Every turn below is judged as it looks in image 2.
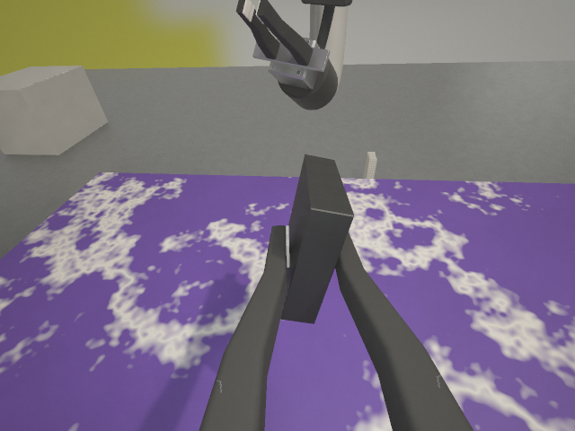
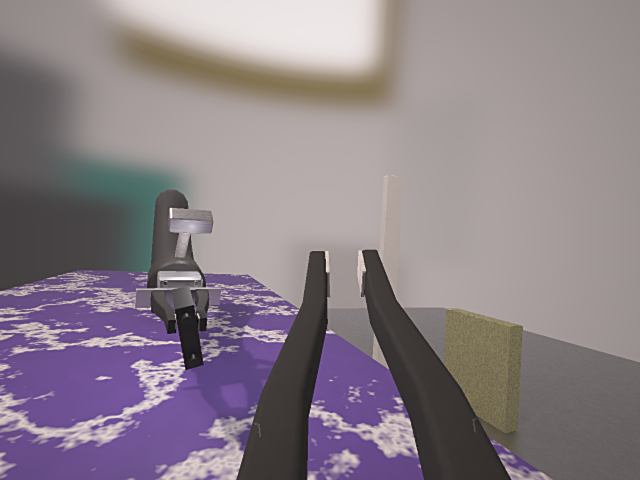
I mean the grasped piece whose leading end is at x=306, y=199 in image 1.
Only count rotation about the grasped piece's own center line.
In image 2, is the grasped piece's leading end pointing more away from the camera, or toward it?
toward
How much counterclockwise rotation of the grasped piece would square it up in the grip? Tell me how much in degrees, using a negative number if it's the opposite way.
-12
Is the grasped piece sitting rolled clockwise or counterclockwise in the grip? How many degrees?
counterclockwise, 12°
